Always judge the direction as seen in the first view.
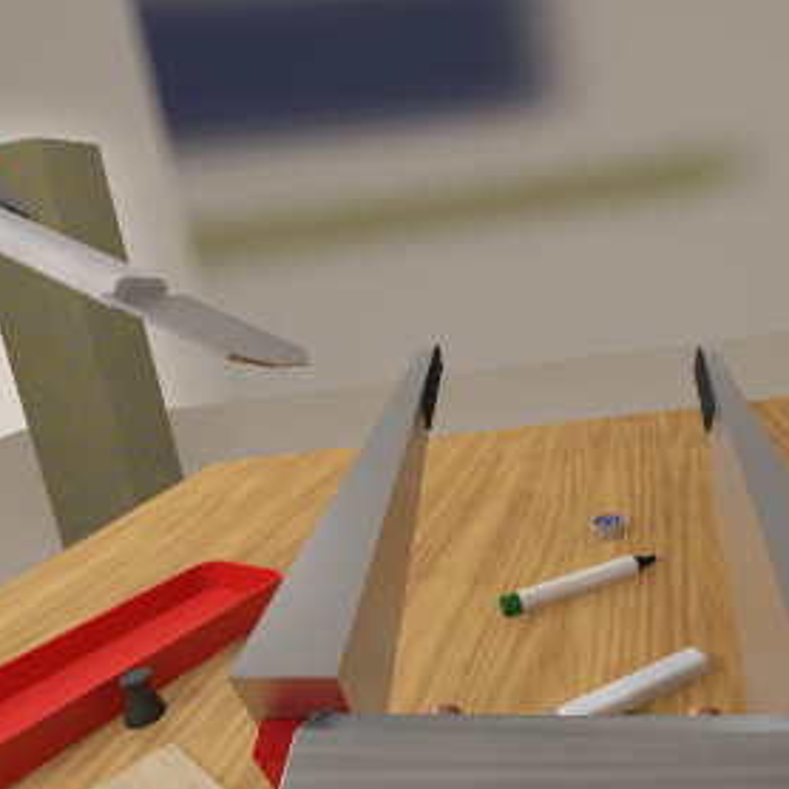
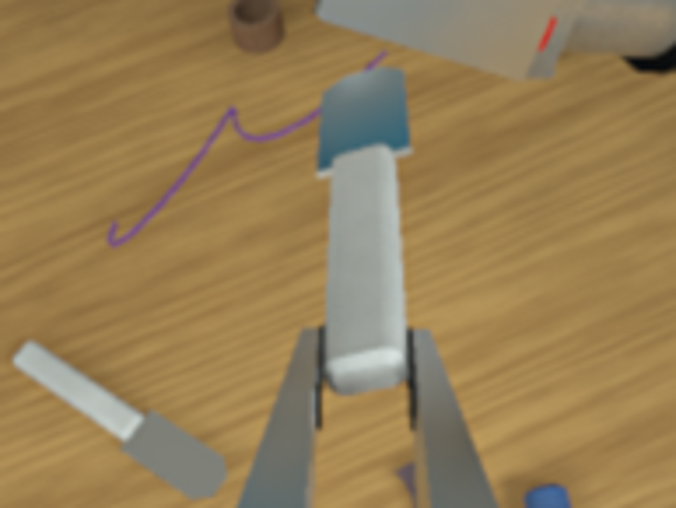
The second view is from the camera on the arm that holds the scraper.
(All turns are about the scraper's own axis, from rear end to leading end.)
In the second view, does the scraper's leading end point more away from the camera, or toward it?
Away
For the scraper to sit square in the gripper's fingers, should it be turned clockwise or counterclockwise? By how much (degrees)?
18 degrees counterclockwise
